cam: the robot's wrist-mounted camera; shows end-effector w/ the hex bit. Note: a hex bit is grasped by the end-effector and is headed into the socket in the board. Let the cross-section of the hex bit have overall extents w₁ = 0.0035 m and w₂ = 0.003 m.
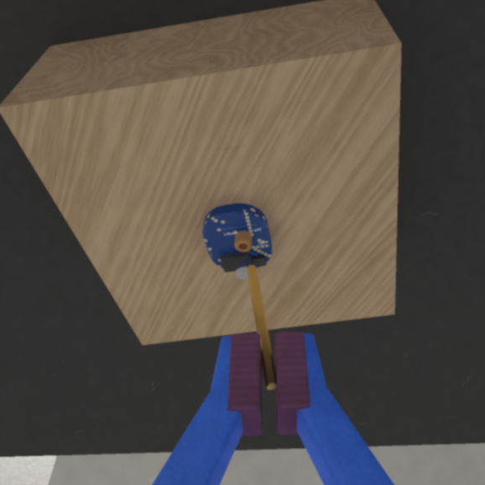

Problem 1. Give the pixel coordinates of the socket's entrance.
(243, 246)
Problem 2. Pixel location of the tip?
(251, 267)
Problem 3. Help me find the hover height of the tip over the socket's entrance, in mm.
11.3 mm
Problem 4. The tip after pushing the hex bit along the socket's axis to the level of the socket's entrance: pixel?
(251, 245)
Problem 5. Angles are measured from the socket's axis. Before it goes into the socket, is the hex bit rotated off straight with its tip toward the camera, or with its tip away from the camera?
It's rotated with its tip away from the camera.
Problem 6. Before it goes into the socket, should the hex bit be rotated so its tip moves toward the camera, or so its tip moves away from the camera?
It should be rotated so its tip moves toward the camera.
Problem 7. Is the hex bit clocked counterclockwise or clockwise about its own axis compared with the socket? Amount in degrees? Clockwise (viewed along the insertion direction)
Unclear from this view: probably between 30° clockwise and 6° counterclockwise. I'd look again from closer, or from another side.
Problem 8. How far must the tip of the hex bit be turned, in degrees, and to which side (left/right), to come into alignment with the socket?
7 degrees, right
